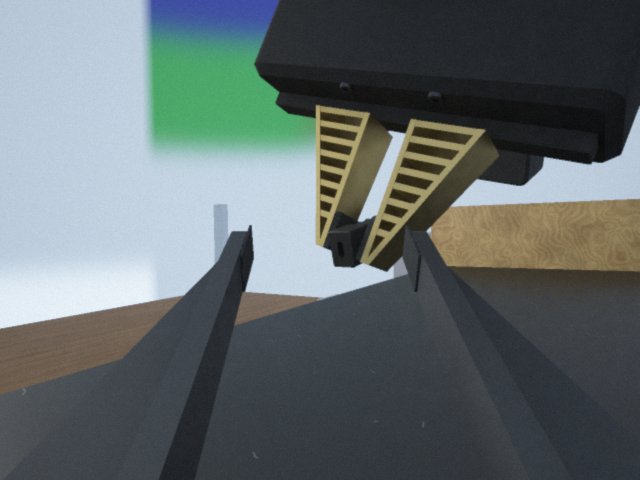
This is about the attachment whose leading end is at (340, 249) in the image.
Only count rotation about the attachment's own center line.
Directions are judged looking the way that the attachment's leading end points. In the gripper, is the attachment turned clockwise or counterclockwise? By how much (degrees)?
clockwise, 17°
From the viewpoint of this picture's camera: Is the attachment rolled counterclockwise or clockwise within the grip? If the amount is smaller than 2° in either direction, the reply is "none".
counterclockwise
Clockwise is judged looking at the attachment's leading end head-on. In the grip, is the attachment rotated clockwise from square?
no
